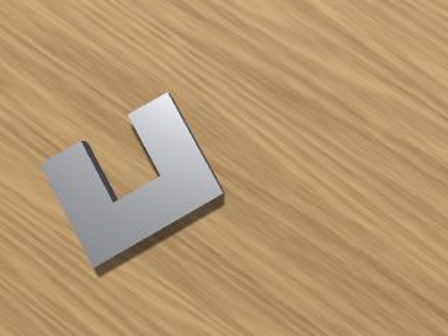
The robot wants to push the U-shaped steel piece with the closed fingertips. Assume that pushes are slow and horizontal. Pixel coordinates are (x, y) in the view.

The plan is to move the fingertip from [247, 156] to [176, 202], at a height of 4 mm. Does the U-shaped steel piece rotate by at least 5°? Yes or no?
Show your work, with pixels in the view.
In the view, it goes mostly left.
The center of mass is at [136, 183].
The push's line passes below the center of mass.
Pushing left, below the center of mass, turns it clockwise.
Answer: Yes
